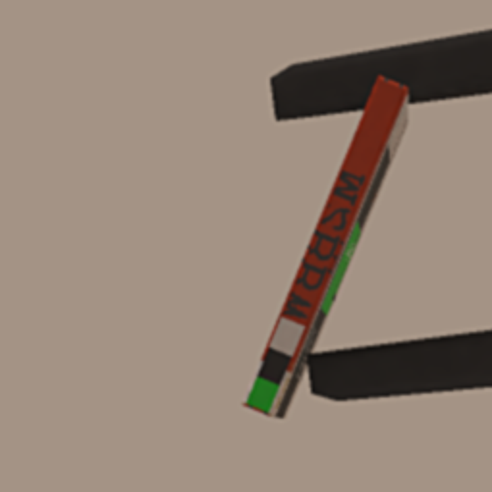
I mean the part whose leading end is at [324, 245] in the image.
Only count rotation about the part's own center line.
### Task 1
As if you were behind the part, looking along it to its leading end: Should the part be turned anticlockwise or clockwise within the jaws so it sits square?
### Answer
clockwise

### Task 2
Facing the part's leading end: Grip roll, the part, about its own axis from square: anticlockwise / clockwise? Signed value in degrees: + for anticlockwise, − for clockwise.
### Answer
-30

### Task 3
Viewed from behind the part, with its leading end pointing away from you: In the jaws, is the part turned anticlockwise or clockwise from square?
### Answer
anticlockwise

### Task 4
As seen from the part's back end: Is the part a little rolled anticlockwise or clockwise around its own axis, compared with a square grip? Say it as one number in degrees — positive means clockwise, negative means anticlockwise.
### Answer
-30
